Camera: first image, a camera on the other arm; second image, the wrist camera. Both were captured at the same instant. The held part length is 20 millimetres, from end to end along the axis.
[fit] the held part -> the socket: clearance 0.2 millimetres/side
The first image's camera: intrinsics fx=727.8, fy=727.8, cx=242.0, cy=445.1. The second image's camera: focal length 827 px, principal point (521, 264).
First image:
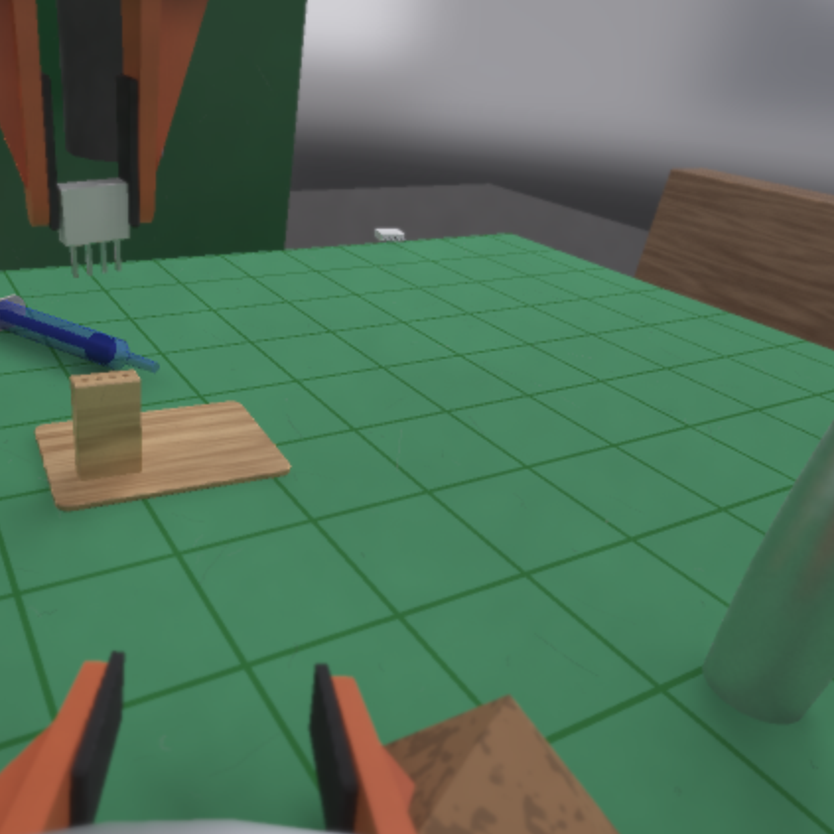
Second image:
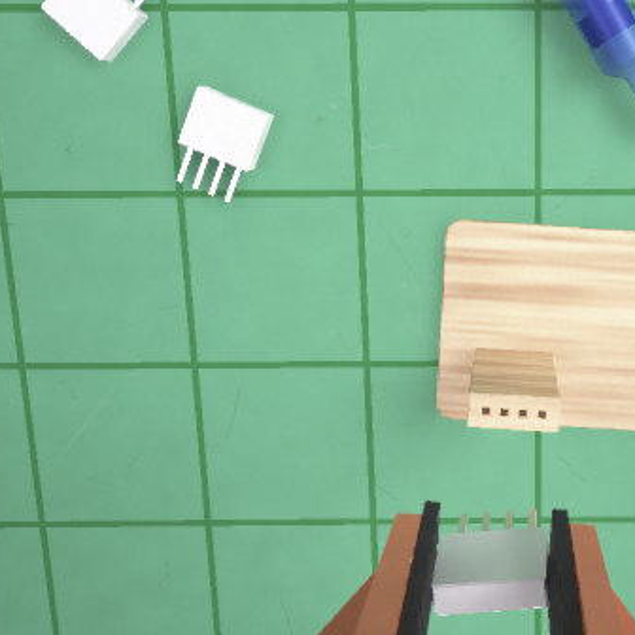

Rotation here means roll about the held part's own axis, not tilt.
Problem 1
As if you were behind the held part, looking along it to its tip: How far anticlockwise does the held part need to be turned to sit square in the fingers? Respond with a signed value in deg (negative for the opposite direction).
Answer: -10
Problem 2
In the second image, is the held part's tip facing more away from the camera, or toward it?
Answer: Away
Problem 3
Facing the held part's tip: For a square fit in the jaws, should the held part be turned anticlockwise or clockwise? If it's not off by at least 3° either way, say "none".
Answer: Anticlockwise
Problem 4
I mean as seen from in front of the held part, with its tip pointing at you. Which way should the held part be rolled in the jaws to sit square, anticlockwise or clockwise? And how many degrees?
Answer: Anticlockwise, 10°
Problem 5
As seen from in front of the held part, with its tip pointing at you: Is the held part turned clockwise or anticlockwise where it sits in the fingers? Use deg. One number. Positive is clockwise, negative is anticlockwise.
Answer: 10
